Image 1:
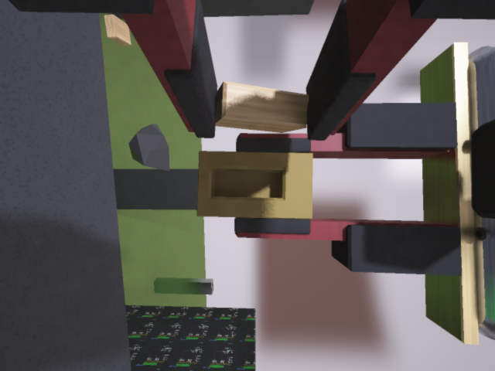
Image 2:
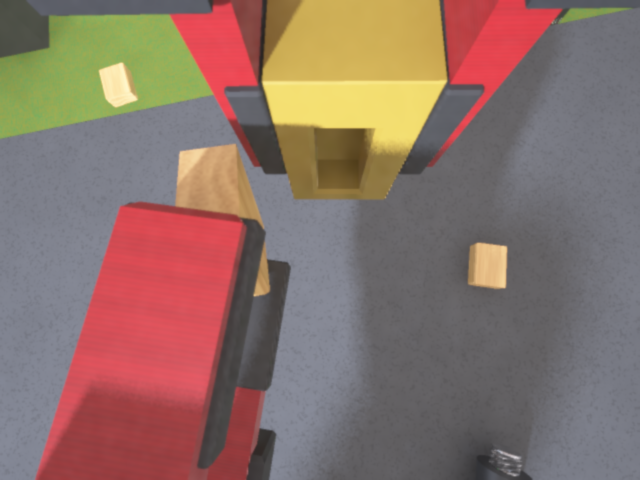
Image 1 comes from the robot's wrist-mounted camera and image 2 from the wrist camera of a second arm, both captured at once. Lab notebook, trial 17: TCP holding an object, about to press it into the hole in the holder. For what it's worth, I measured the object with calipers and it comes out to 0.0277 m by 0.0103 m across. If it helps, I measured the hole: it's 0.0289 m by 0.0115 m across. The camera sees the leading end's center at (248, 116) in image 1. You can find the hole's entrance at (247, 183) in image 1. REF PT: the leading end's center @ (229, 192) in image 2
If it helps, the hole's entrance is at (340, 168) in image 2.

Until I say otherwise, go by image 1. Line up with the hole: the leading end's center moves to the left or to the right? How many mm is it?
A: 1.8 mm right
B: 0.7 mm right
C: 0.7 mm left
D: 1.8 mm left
C
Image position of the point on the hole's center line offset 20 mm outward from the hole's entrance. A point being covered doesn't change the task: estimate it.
(246, 178)
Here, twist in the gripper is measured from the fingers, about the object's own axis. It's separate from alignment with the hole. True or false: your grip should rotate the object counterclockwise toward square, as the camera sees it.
True
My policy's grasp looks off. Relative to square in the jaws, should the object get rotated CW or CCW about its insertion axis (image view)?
CCW
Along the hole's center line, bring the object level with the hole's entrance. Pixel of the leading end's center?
(248, 121)
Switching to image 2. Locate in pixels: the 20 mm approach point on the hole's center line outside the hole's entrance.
(341, 253)
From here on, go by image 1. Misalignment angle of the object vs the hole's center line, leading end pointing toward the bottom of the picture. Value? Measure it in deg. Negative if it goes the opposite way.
-11.1
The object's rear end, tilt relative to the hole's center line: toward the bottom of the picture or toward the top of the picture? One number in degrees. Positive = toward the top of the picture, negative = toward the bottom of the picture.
-11.1
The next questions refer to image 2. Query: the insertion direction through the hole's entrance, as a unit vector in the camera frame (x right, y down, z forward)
[0.01, -0.97, 0.23]
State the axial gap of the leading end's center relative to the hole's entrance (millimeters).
6.0 mm
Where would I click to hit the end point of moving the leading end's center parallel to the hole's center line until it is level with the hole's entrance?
(231, 167)
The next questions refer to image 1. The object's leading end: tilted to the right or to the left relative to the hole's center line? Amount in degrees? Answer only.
left, 16.7°
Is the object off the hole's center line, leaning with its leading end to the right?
no
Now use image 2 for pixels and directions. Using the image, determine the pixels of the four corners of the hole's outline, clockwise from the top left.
(313, 131), (376, 131), (358, 192), (317, 192)
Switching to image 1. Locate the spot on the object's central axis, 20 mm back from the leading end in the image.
(268, 105)
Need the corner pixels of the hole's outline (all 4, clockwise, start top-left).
(211, 168), (283, 169), (282, 198), (210, 196)
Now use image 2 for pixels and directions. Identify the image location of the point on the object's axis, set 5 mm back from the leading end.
(229, 209)
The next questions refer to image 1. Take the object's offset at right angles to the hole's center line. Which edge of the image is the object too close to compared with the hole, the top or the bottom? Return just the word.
top
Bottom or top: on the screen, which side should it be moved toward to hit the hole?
bottom
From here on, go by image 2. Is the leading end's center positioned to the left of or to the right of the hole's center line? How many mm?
left, 25.0 mm
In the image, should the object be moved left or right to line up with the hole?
Right
